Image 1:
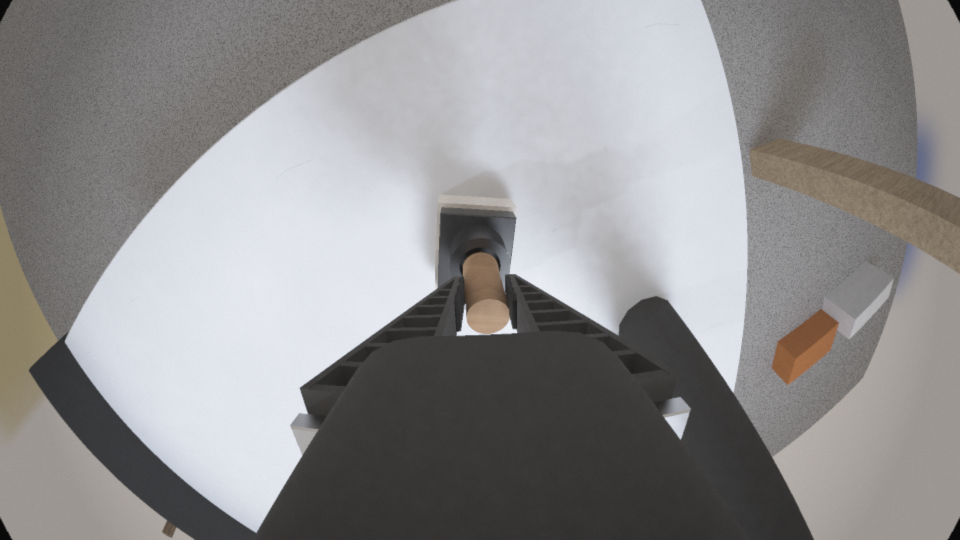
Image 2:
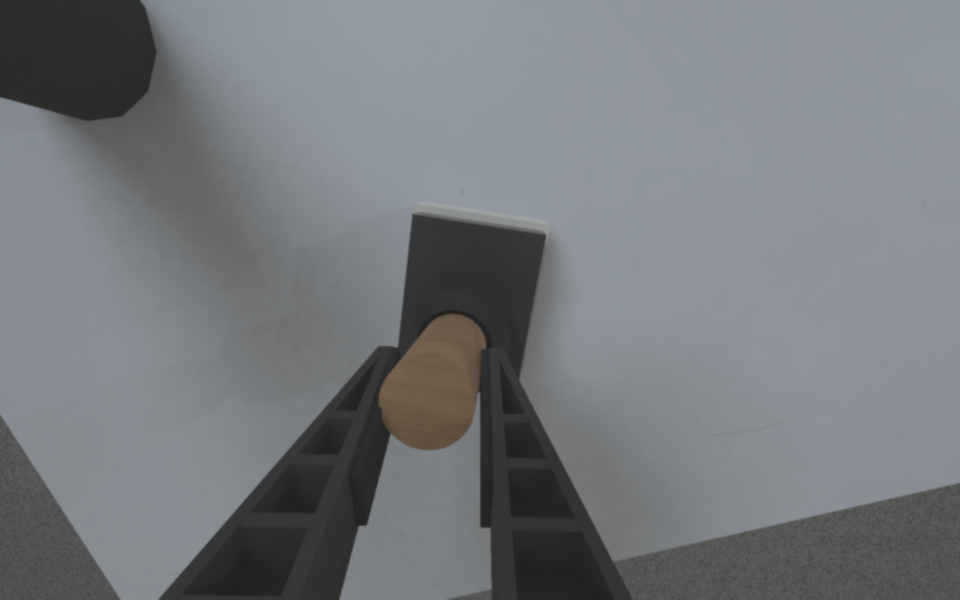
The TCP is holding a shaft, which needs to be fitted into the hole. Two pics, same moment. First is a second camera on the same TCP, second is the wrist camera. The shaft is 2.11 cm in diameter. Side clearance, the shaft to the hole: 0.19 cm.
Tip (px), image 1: (480, 268)
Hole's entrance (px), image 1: (480, 266)
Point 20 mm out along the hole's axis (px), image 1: (482, 281)
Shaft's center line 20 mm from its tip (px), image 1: (483, 286)
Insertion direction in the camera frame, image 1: [-0.06, -0.42, 0.91]
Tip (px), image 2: (453, 345)
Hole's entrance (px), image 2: (453, 346)
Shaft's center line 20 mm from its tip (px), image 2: (444, 364)
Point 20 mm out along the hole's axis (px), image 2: (446, 371)
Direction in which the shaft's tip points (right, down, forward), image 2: [0.06, -0.17, 0.98]
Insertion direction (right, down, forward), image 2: [0.05, -0.25, 0.97]
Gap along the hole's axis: 1.0 mm
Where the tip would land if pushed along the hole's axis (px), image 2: (453, 344)
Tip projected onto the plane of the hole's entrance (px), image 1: (480, 267)

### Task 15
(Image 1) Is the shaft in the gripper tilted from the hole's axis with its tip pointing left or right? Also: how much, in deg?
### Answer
1° left

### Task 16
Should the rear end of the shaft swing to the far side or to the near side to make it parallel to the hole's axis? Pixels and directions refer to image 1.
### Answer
Near side

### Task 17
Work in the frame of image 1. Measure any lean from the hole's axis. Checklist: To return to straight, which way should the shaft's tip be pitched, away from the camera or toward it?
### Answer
The tip should be pitched 5° away from the camera.

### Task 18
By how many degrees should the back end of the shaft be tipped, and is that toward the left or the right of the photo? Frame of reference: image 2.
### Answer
2°, toward the right.
